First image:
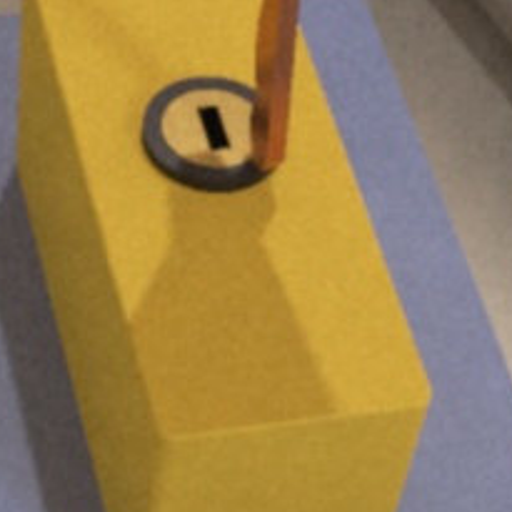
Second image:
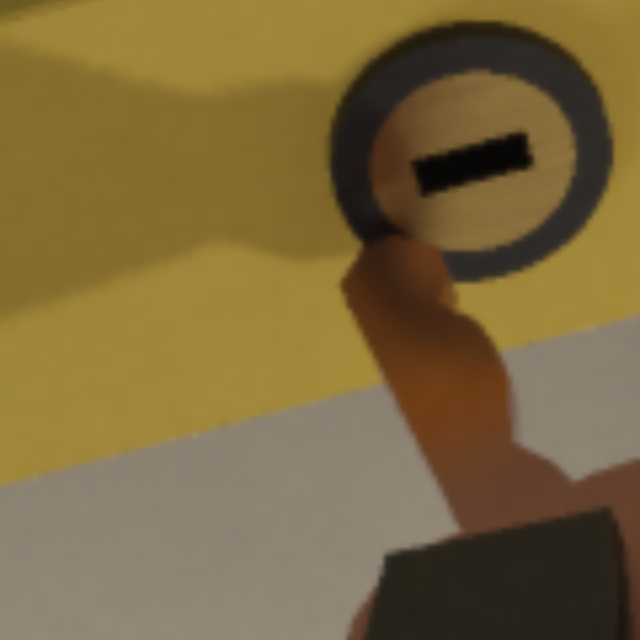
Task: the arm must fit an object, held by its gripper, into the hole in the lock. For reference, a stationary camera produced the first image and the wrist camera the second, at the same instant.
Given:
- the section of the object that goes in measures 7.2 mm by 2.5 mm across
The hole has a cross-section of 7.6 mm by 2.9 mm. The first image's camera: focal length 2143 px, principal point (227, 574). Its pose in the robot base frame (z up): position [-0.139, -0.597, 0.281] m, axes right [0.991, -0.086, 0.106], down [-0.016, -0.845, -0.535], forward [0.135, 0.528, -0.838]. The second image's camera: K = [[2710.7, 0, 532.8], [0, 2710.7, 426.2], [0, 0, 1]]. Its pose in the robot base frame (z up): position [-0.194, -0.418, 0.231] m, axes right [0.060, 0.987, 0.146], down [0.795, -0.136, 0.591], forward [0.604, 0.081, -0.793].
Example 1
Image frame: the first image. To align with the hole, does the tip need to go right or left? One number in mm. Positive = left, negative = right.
7.0
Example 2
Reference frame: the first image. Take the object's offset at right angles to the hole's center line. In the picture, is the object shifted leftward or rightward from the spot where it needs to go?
It's shifted rightward.
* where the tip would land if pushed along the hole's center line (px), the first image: (264, 165)
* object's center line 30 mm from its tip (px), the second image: (522, 514)
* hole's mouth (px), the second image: (473, 163)
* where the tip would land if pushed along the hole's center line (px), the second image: (383, 253)
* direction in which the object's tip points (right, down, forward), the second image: [-0.30, -0.53, 0.79]
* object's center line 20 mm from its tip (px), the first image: (276, 26)
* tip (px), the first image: (264, 164)
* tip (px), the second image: (383, 255)
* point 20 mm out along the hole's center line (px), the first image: (230, 7)
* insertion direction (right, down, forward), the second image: [-0.15, -0.59, 0.79]
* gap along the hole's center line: 0.3 mm
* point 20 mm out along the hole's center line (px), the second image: (517, 341)
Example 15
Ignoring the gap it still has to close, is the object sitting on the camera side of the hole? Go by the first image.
Yes
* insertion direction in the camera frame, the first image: [-0.11, 0.54, 0.84]
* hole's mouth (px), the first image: (213, 128)
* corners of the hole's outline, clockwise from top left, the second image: (410, 160), (525, 128), (535, 166), (420, 197)
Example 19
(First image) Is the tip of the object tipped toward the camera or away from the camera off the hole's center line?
toward
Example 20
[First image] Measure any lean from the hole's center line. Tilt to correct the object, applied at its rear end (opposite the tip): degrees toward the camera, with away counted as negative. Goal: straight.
9°
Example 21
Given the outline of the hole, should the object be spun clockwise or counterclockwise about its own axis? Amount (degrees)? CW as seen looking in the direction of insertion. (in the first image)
clockwise, 3 degrees
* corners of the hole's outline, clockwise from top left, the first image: (195, 107), (217, 105), (232, 148), (209, 151)
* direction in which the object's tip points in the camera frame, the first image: [-0.06, 0.66, 0.74]
